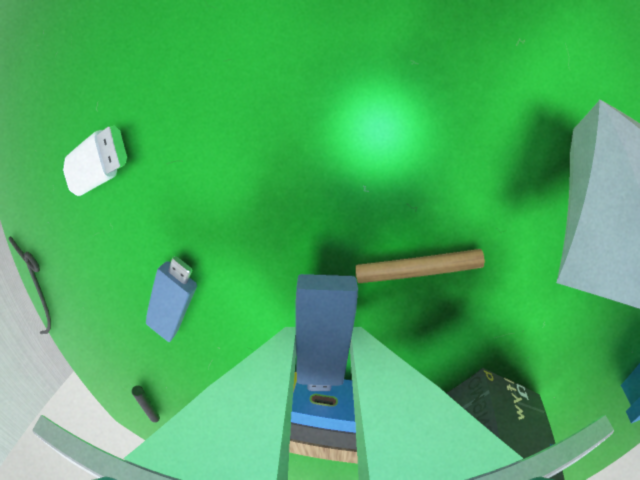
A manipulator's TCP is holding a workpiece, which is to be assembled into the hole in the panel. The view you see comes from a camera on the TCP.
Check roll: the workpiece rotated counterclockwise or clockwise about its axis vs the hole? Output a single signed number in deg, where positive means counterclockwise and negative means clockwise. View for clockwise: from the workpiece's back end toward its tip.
11
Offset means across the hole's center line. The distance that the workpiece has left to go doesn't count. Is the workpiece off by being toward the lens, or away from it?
Away from the lens, 1.6 mm.
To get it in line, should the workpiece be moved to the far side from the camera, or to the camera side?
To the camera side, 1.6 mm.
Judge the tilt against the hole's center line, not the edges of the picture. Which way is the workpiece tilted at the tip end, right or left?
Left
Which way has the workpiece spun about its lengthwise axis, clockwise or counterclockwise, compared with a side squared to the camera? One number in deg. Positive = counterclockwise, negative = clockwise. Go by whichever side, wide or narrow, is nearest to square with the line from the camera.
3
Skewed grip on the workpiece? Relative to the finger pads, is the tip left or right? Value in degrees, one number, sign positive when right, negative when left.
-3
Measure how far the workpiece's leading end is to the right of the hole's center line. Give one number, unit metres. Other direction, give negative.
-0.0017
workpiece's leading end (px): [319, 388]
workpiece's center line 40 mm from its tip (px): [325, 303]
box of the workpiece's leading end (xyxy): [307, 385, 331, 391]
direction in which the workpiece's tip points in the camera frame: [-0.05, 0.89, 0.45]
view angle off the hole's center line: 30°
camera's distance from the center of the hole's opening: 10.3 cm
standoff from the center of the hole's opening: 0.0057 m
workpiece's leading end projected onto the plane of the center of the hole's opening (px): [319, 396]
